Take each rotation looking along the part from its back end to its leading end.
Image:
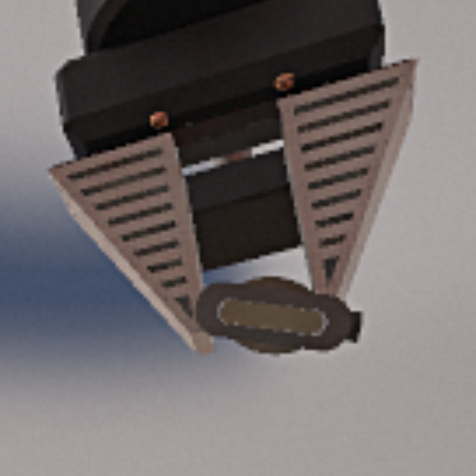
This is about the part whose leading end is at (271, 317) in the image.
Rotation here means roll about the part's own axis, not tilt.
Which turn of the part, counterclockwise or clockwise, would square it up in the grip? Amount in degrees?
Clockwise, 21°
